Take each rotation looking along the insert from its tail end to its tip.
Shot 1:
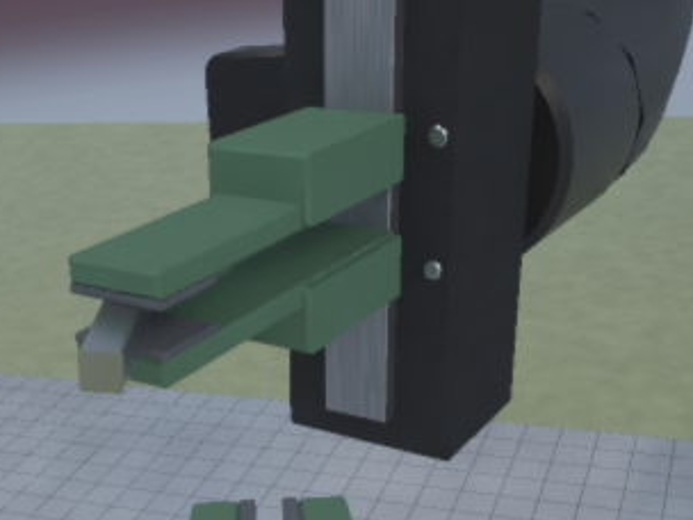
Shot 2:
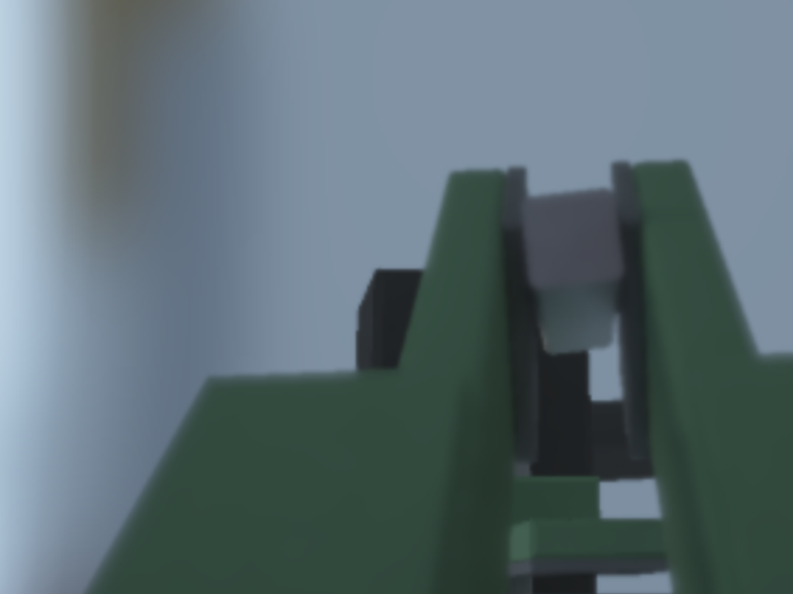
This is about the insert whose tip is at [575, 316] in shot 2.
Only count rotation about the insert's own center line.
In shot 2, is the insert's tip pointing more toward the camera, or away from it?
Away
